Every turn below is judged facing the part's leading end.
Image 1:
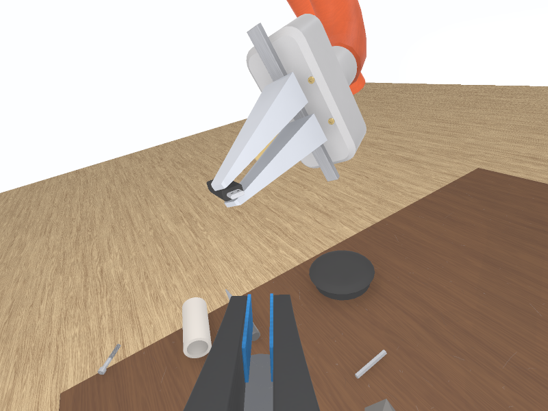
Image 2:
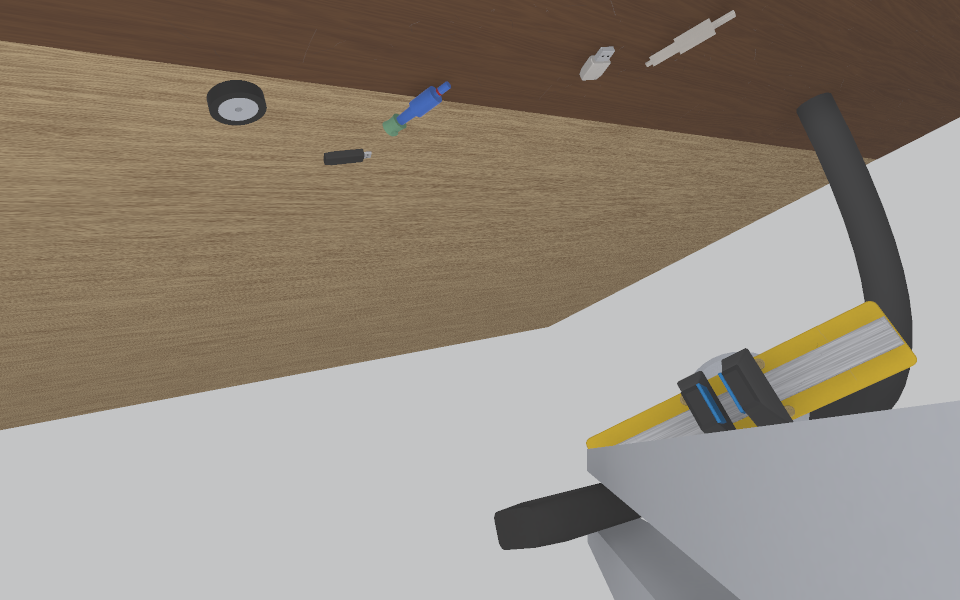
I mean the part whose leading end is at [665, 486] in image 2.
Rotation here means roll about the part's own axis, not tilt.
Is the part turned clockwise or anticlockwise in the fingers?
clockwise
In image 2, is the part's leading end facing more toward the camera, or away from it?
away
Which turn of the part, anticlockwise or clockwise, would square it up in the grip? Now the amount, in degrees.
anticlockwise, 18°
